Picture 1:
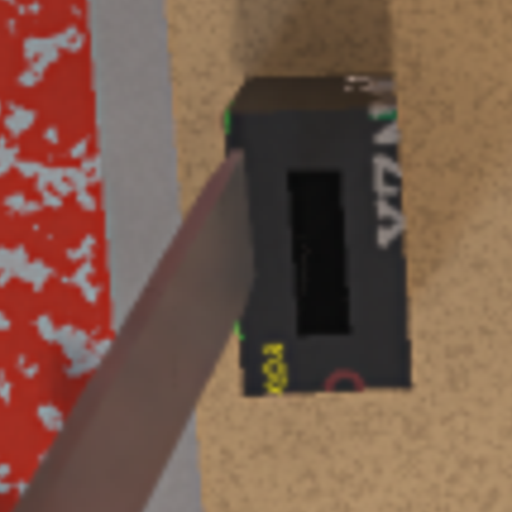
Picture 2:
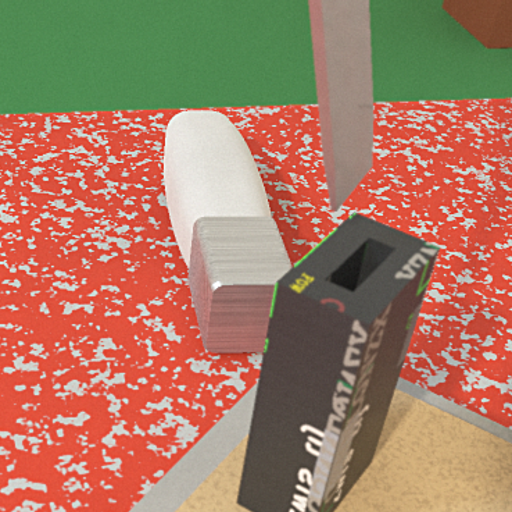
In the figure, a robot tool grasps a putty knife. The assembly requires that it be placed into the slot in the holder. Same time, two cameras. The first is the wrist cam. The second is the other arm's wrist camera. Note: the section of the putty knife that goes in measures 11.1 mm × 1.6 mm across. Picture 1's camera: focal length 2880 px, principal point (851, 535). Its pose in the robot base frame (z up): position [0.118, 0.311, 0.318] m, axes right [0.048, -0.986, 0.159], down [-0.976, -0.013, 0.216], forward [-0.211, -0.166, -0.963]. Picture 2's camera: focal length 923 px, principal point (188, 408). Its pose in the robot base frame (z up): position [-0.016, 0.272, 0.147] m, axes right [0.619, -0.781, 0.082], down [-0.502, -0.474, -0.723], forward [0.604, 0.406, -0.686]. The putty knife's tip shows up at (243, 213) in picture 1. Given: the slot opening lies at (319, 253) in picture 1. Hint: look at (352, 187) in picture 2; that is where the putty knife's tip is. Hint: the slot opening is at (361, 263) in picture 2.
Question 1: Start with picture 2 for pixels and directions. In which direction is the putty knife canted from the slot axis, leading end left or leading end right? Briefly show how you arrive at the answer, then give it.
Leading end at (352, 187)
20 mm back along its center line: (343, 56)
If it were straight, that would be at (384, 45)
The difference has a component of 37.2 px left
At about 8.08 px/mm, that's 37.2 / 8.08 = 4.6 mm
Its back end leans asin(4.6 / 20) = 13° that way, so its leading end points right
Answer: Right
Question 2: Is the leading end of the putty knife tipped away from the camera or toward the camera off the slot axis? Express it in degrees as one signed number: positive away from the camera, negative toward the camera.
+10
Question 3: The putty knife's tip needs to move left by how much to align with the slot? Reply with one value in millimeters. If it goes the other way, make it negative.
-3.7
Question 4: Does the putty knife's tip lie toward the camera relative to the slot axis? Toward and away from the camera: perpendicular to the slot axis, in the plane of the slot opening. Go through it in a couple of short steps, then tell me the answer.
Leading end at (352, 187), slot at (361, 263)
Gap along the axis ≈ 7.9 mm
Pushed straight in, it lands at (341, 236)
Its miss has a component of 22.8 px away from the camera
Scale that way ≈ 3.8 px/mm
Offset = 22.8 / 3.8 = 6.0 mm
Answer: No
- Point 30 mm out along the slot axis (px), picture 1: (311, 302)
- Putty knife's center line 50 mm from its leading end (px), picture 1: (98, 482)
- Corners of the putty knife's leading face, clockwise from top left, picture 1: (232, 149), (242, 149), (255, 275), (245, 275)
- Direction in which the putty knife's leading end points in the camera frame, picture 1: [0.00, -0.45, 0.89]
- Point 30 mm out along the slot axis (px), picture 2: (414, 52)
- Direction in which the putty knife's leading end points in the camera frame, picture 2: [0.19, 0.64, 0.75]
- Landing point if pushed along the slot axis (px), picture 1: (248, 202)
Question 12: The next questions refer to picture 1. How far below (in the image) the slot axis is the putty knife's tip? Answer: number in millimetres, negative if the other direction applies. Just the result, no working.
-4.3
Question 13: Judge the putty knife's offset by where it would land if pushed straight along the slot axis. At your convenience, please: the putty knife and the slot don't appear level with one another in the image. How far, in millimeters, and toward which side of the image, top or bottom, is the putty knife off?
Toward the top, 4.3 mm
